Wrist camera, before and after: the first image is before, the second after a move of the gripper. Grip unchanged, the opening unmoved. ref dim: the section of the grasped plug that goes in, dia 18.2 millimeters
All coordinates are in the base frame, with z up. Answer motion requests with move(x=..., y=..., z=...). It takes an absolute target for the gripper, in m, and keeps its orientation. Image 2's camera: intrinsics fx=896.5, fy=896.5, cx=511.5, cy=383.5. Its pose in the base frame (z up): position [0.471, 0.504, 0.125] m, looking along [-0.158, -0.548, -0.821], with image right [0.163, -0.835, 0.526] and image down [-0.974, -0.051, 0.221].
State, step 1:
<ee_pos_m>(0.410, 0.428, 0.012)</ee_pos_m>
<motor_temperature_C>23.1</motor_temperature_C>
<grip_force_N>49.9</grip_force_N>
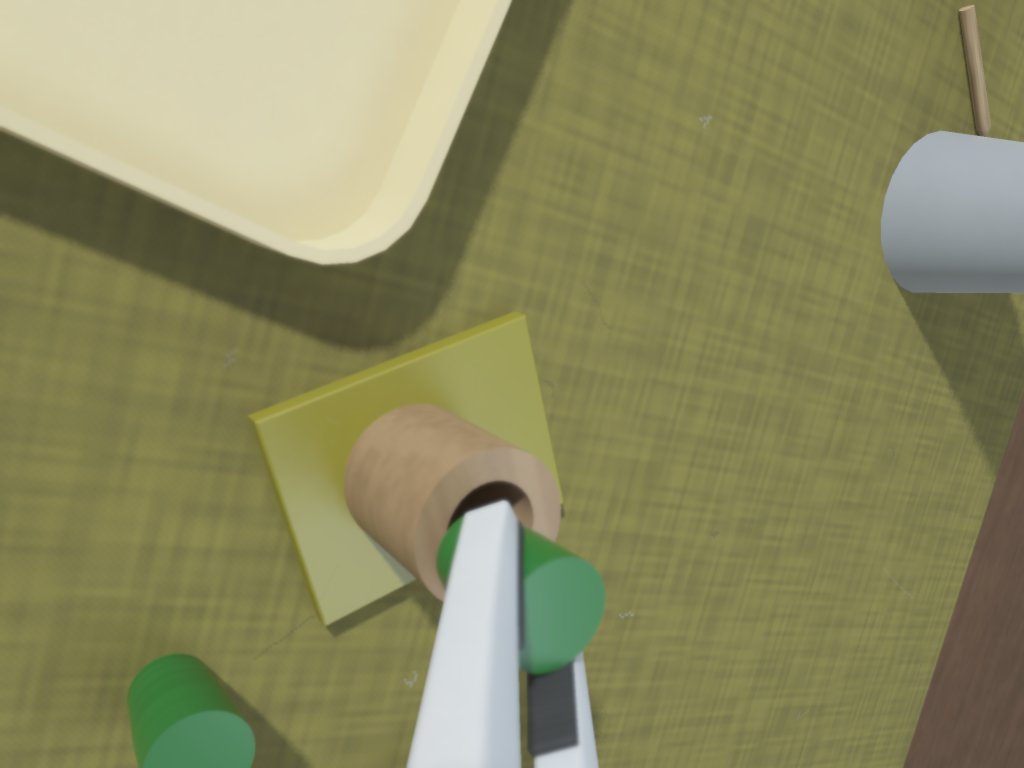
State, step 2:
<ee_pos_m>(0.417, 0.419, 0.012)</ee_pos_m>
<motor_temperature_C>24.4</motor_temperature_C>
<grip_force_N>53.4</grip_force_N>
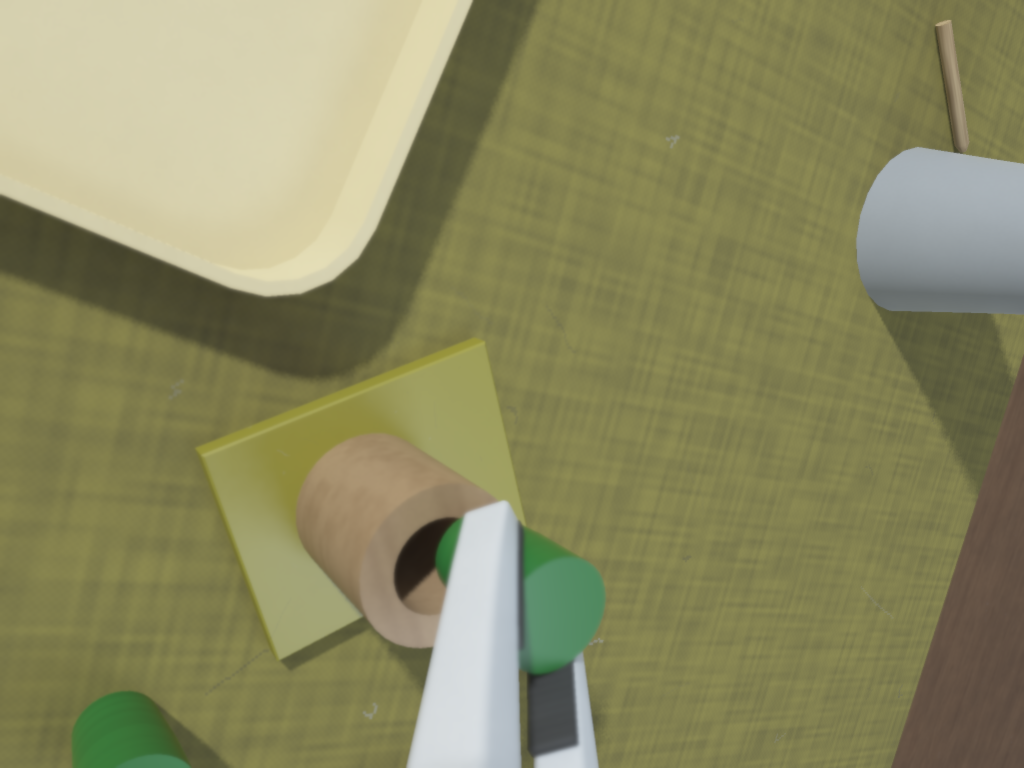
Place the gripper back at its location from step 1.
move(x=0.410, y=0.428, z=0.012)
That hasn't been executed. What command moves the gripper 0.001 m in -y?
move(x=0.417, y=0.418, z=0.012)
